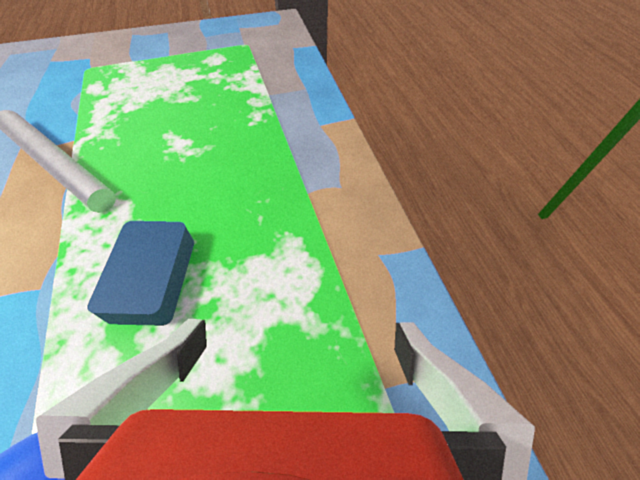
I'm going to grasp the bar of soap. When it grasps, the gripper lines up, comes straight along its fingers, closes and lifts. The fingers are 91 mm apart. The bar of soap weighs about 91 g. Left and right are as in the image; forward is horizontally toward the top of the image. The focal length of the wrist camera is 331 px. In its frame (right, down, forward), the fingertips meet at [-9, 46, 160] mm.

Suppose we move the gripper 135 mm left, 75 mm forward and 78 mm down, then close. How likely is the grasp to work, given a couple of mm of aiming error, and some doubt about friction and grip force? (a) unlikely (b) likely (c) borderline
b

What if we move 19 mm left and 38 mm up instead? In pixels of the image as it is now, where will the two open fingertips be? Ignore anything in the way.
[129, 301] and [363, 305]

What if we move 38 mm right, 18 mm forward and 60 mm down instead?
[294, 335] and [431, 337]
